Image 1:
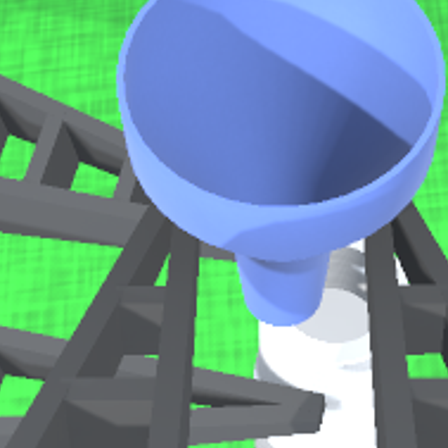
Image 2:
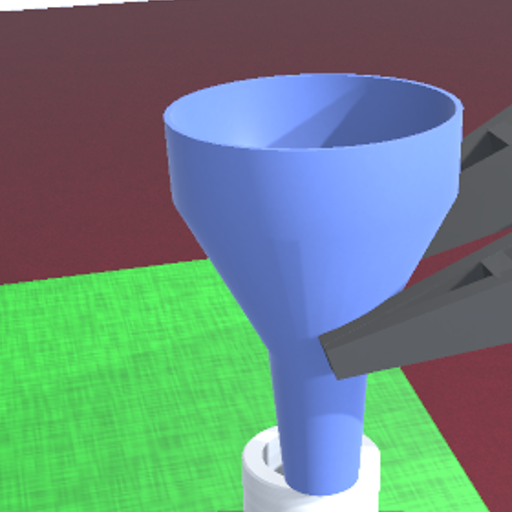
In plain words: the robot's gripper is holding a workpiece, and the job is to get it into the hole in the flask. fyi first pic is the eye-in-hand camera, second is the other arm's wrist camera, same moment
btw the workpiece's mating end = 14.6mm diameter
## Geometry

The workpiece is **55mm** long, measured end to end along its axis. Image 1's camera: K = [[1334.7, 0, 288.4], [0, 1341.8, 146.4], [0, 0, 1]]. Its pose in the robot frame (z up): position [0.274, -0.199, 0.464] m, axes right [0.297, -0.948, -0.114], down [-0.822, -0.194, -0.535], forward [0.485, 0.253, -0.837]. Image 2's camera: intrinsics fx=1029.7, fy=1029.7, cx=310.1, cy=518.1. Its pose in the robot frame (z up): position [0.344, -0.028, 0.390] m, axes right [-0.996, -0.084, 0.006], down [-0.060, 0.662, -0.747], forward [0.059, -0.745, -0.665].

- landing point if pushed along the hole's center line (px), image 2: (321, 478)
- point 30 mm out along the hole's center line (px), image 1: (341, 194)
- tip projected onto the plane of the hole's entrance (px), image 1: (283, 292)
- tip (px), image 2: (321, 474)
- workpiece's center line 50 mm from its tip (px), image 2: (313, 145)
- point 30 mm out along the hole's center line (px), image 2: (312, 276)
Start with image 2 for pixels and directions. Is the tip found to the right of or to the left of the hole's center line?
right
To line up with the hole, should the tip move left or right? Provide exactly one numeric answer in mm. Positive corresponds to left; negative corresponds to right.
1.7
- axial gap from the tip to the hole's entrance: 0.6 mm
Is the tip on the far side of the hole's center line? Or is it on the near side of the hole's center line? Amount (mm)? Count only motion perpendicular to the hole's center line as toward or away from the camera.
near side, 7.4 mm
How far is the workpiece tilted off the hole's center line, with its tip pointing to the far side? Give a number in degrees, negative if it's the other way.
1
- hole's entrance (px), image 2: (311, 453)
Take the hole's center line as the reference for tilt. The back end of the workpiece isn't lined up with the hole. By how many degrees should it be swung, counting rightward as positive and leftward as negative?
+2°
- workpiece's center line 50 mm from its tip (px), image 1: (281, 94)
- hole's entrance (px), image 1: (334, 292)
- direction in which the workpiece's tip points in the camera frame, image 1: [0.00, 0.54, 0.84]
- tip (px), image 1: (283, 290)
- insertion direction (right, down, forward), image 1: [0.00, 0.51, 0.86]
